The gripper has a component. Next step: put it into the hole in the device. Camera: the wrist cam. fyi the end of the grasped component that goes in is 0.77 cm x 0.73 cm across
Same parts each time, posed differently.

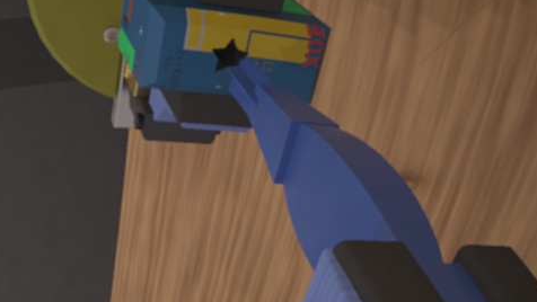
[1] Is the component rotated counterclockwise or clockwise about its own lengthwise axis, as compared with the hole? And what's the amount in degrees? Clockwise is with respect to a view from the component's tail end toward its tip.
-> 0.0°

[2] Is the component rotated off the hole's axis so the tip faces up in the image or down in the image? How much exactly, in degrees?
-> 0.0°
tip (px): (243, 74)

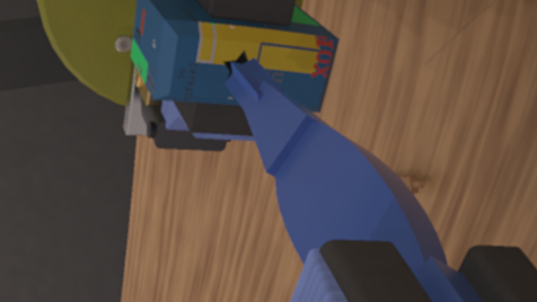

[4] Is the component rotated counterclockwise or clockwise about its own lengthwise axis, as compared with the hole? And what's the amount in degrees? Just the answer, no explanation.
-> clockwise, 22.1°

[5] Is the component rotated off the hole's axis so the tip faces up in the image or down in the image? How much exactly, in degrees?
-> 0.0°
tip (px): (242, 74)

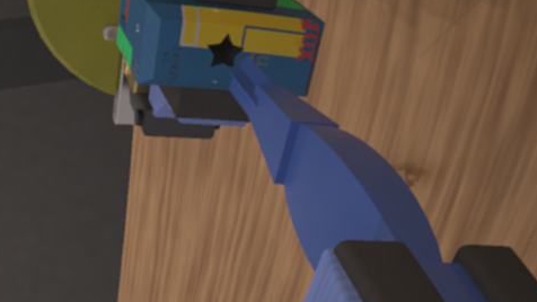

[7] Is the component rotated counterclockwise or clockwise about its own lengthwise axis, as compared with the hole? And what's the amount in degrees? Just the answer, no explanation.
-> 0.0°

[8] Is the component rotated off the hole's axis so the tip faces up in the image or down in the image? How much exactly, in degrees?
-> 0.0°
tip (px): (243, 74)

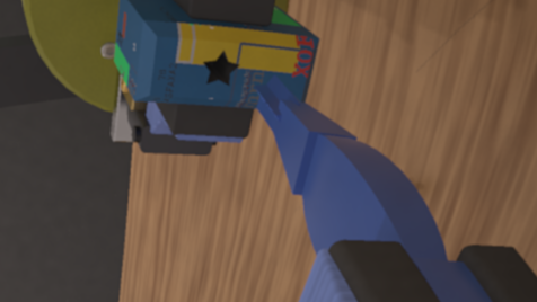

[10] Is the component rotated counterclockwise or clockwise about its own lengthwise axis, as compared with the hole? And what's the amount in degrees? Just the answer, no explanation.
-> 0.0°

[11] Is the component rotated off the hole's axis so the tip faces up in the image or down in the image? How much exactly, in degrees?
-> down, 1.5°
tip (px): (270, 93)
